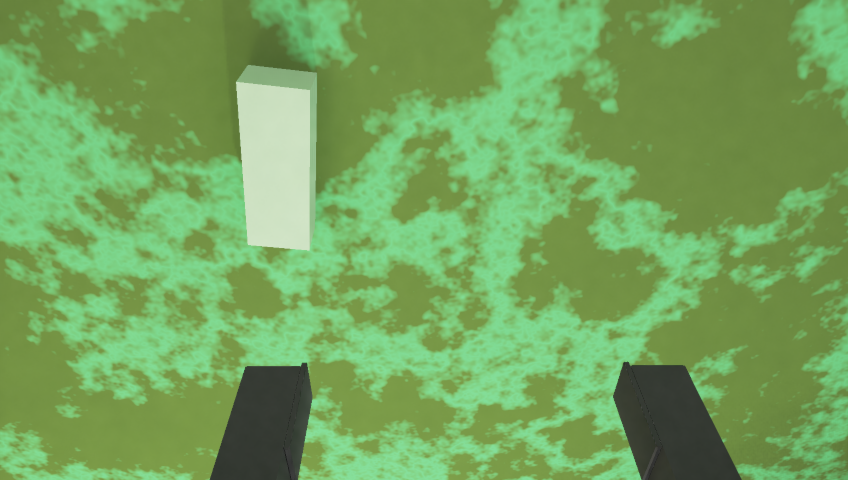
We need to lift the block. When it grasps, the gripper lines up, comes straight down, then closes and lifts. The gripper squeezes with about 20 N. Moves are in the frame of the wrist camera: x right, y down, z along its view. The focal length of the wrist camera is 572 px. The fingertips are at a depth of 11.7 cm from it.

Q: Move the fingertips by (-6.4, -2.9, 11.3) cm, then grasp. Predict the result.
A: It's held firmly, and lifts cleanly.

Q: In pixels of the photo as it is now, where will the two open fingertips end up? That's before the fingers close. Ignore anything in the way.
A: (206, 237) and (363, 237)

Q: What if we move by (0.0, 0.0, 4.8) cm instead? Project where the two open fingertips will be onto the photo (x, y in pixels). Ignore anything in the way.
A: (343, 339) and (561, 338)

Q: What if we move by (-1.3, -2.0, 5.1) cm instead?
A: (299, 270) and (514, 270)

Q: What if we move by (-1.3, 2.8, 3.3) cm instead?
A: (286, 456) and (527, 455)
